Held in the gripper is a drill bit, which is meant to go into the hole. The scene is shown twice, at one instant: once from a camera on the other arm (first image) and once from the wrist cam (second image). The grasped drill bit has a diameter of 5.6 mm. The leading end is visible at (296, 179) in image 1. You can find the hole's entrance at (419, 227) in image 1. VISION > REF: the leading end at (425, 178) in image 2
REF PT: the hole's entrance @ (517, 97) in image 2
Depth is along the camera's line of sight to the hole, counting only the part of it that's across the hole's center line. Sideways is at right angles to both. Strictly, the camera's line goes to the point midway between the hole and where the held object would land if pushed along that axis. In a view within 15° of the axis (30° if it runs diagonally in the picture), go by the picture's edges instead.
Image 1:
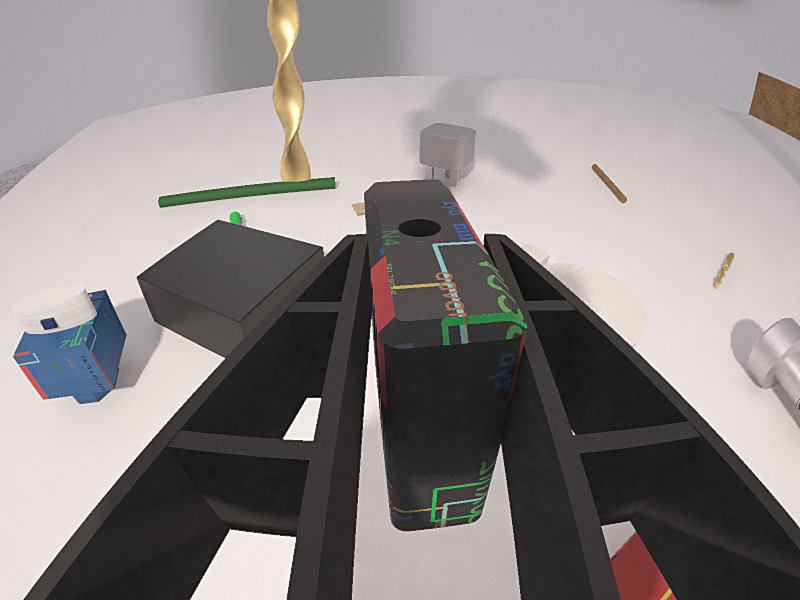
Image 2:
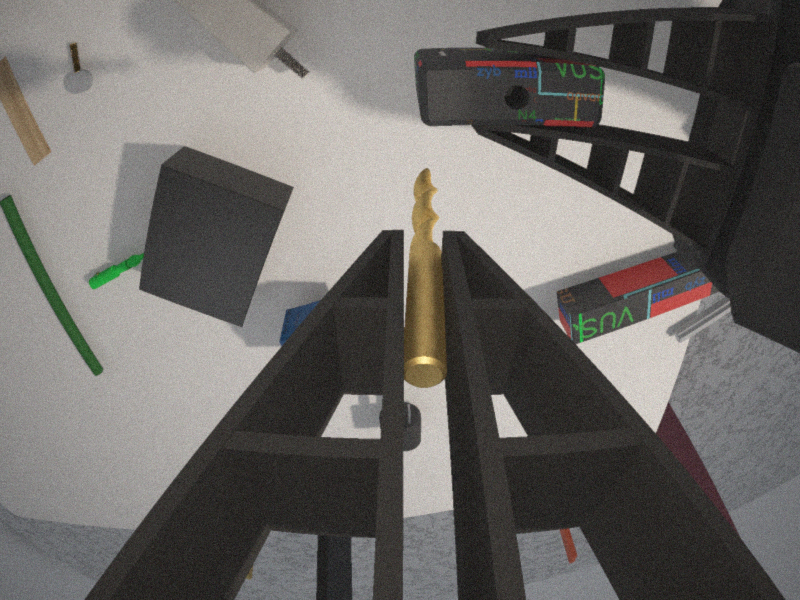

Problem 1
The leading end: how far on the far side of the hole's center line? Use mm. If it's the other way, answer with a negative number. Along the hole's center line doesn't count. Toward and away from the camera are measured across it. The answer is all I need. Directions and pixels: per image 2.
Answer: 8
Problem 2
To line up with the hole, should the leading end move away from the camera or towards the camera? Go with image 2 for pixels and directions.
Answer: Towards
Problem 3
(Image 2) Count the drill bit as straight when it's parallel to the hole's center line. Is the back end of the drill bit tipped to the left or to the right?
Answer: left
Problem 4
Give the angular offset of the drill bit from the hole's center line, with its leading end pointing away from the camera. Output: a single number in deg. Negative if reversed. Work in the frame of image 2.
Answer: 1
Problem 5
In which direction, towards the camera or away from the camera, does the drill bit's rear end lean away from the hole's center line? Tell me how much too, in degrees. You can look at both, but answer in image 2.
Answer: 1° towards
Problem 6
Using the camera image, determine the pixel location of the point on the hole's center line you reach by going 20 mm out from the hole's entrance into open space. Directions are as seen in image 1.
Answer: (419, 82)
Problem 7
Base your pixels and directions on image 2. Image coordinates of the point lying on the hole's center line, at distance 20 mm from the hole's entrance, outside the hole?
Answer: (541, 118)
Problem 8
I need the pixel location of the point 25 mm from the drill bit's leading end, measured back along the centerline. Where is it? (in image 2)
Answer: (425, 225)
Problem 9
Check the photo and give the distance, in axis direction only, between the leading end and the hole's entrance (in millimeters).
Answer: 1
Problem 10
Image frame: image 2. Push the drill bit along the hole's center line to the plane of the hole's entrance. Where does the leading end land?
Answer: (425, 176)
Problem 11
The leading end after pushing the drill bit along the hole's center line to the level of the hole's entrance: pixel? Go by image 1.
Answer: (297, 185)
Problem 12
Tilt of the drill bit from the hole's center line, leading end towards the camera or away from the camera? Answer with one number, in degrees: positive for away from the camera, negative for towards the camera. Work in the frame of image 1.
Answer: -3
